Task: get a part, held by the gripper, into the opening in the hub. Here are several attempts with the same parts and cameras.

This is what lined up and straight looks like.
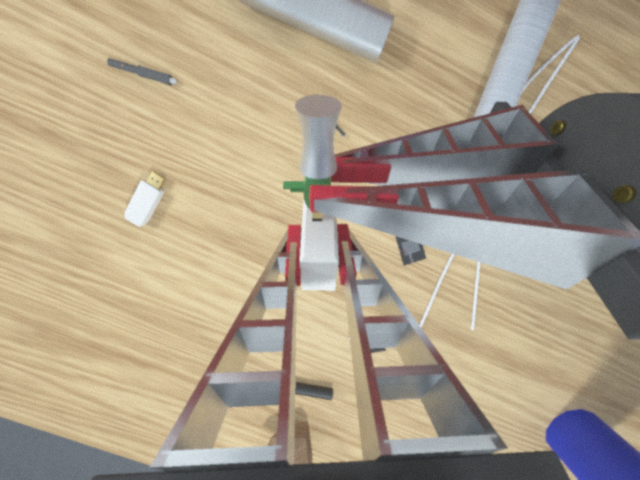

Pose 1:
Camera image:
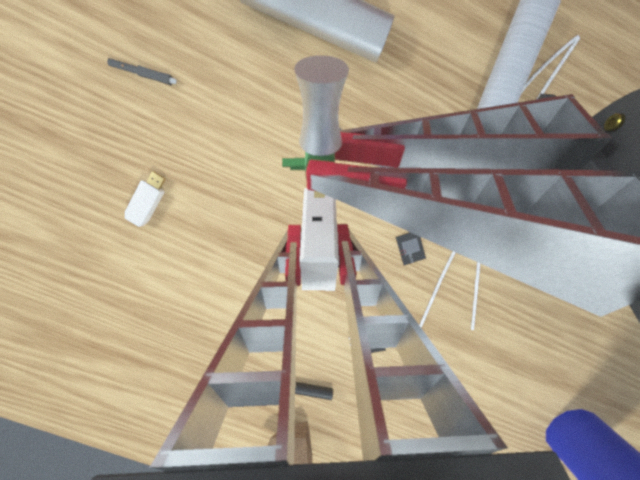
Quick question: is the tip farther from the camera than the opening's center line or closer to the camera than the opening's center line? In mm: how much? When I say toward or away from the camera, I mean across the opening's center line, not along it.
1.3 mm farther
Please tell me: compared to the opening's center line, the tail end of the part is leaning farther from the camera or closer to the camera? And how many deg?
6 deg closer
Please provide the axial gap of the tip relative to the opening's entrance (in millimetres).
11.8

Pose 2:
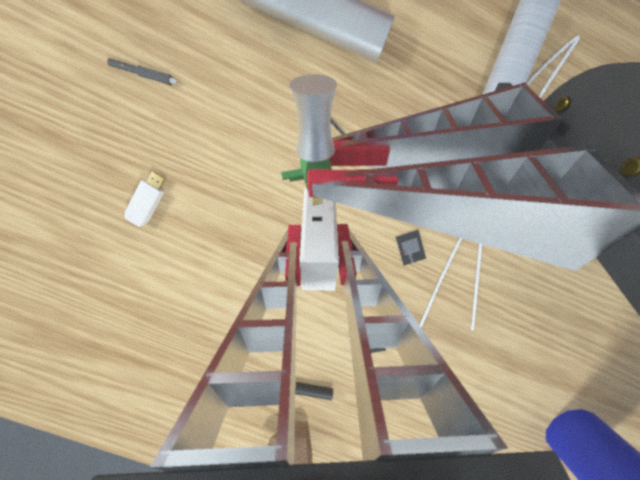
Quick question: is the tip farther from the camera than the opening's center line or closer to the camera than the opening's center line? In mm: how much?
3.8 mm farther
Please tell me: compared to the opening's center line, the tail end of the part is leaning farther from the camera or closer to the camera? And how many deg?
0 deg
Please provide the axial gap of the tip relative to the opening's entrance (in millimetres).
5.3

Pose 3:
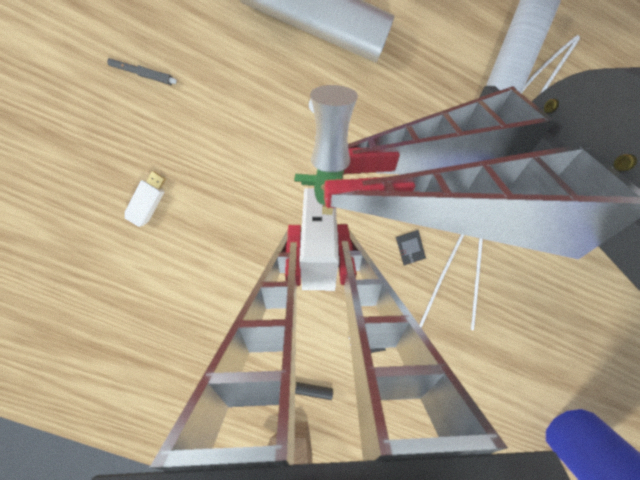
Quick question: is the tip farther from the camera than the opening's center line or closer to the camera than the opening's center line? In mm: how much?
0.1 mm closer
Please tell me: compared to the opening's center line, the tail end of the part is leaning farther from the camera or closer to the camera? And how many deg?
1 deg farther
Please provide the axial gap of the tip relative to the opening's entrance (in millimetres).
4.0

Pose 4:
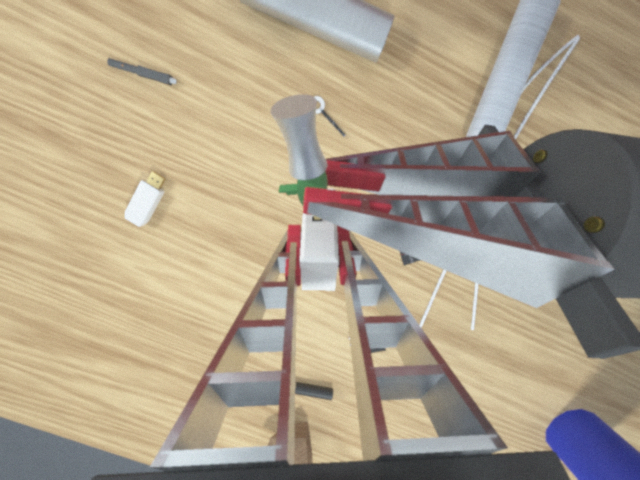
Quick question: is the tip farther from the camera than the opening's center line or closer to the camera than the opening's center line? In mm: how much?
1.1 mm closer
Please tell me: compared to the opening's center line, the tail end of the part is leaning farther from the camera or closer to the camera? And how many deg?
0 deg
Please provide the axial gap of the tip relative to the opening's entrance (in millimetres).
2.4

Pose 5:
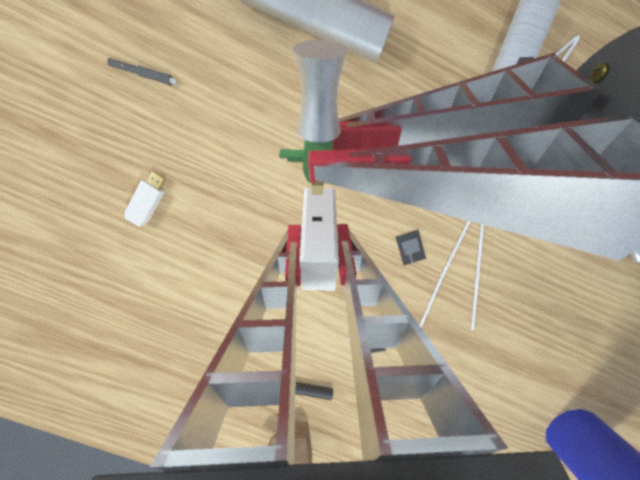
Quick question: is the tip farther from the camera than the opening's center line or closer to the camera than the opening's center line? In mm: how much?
0.0 mm
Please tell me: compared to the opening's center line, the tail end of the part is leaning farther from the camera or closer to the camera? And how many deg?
0 deg
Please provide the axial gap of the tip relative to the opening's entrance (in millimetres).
14.3

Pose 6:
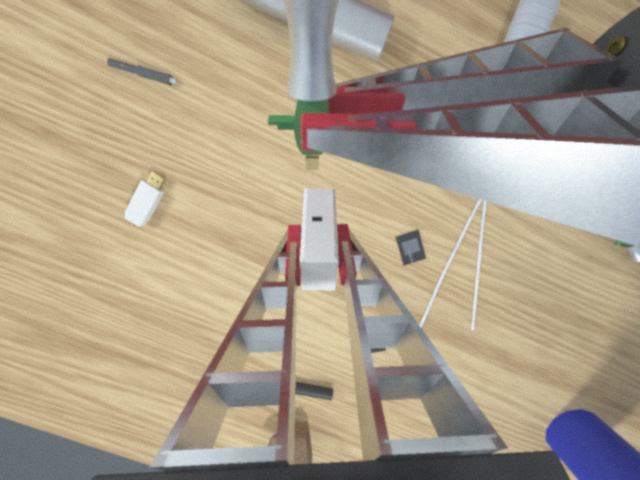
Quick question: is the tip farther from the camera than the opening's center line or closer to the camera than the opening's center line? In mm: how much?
0.4 mm closer
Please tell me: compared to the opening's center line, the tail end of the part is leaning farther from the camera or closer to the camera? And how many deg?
0 deg
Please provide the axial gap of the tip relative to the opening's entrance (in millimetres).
25.8

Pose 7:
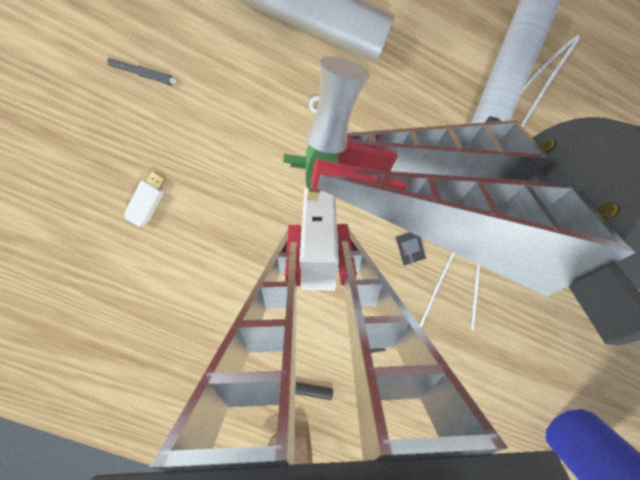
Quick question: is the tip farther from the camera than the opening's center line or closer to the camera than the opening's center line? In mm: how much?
0.0 mm
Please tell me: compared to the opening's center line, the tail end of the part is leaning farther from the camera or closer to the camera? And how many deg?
1 deg farther
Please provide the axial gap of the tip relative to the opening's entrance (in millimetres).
11.3
